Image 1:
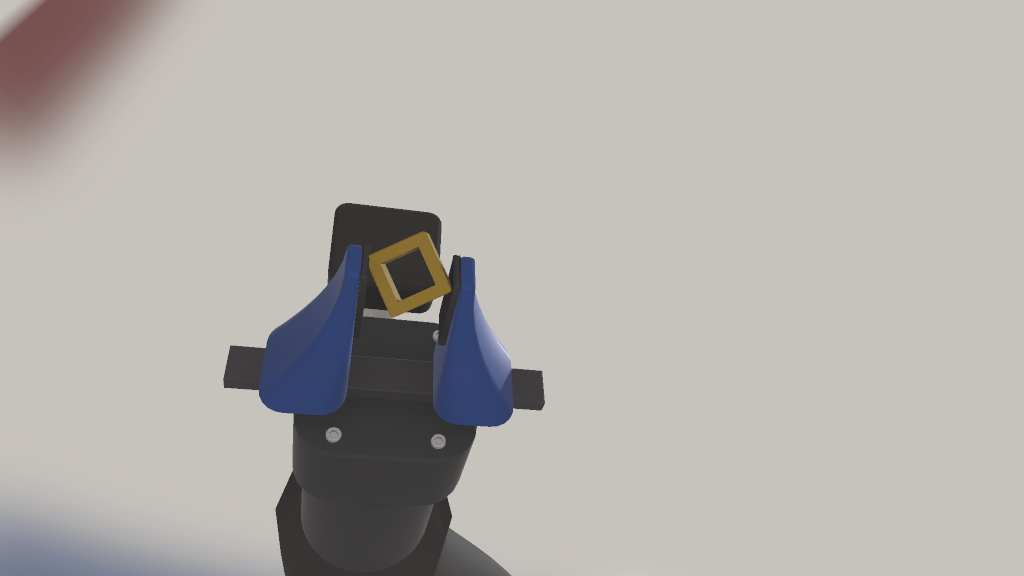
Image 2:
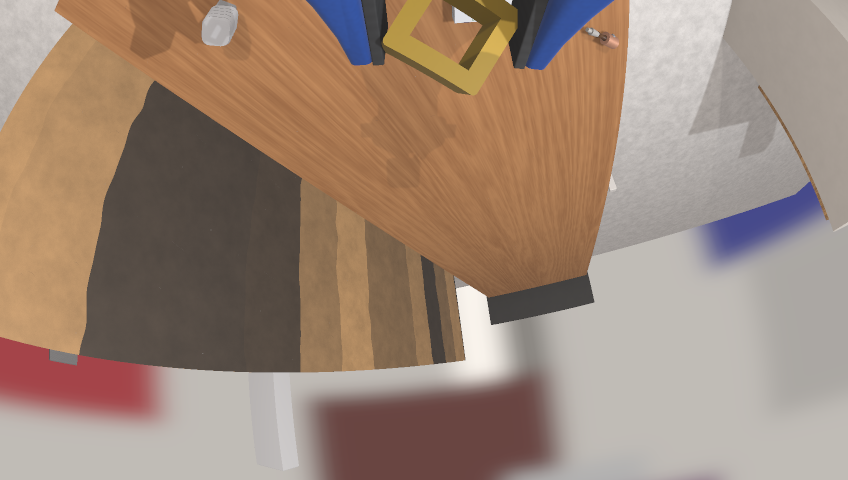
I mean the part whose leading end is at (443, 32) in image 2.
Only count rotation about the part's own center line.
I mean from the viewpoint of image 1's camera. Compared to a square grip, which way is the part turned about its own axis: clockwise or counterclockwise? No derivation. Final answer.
counterclockwise
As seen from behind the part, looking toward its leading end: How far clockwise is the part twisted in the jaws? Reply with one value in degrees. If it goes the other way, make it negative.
+30
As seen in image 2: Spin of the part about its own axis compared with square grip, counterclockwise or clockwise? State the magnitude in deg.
clockwise, 30°
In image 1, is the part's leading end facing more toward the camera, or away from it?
toward
